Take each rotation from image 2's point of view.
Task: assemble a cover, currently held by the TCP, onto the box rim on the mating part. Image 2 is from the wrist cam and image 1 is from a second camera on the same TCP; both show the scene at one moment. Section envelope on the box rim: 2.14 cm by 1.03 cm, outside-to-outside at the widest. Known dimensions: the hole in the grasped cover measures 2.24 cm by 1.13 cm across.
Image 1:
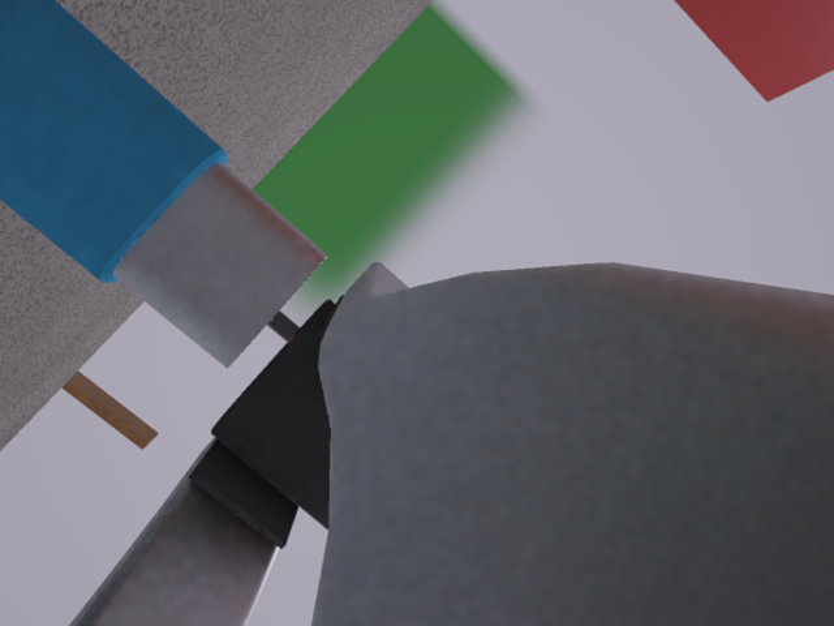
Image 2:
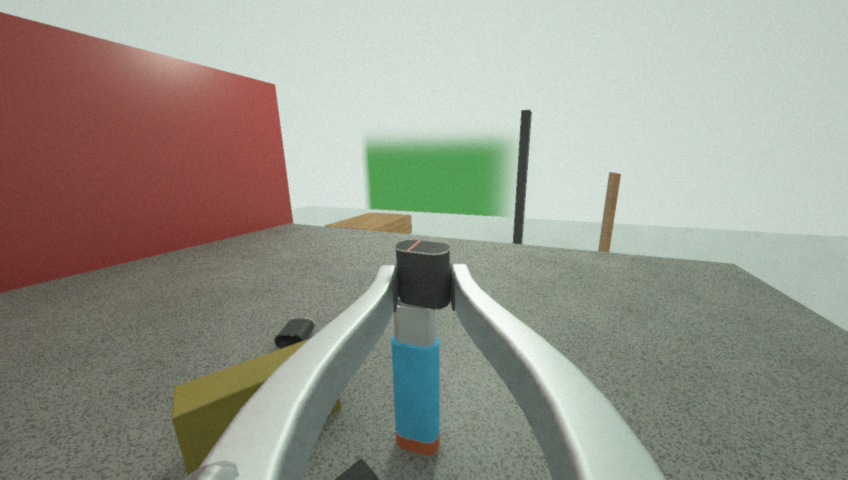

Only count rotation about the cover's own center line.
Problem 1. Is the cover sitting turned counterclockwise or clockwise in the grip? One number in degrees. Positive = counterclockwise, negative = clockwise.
-23
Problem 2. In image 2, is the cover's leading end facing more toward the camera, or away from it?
away
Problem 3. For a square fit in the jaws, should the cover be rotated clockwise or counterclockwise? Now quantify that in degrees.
counterclockwise, 23 deg
